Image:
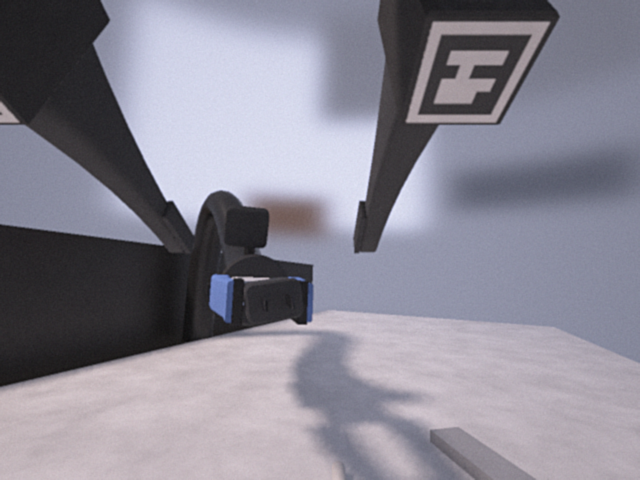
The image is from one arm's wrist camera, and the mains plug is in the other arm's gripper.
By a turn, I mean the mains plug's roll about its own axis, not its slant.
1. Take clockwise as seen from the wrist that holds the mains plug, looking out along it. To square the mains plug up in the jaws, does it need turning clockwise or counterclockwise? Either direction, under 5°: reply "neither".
counterclockwise
